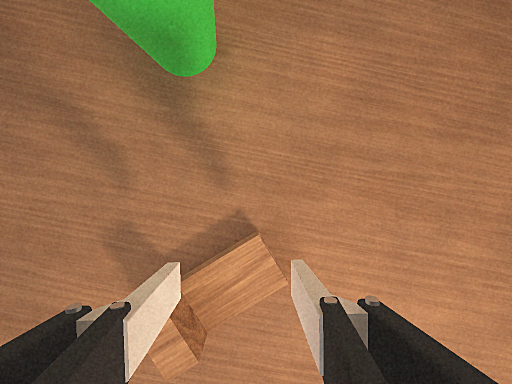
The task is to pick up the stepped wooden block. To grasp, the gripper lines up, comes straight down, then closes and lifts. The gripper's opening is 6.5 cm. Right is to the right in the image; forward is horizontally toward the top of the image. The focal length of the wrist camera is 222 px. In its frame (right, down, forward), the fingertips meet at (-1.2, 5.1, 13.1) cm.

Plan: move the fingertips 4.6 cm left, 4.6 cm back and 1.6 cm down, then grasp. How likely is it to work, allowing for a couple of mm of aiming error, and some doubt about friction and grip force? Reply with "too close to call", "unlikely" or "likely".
likely

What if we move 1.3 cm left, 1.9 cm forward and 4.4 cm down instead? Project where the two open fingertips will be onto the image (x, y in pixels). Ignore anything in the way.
(181, 231) and (264, 230)
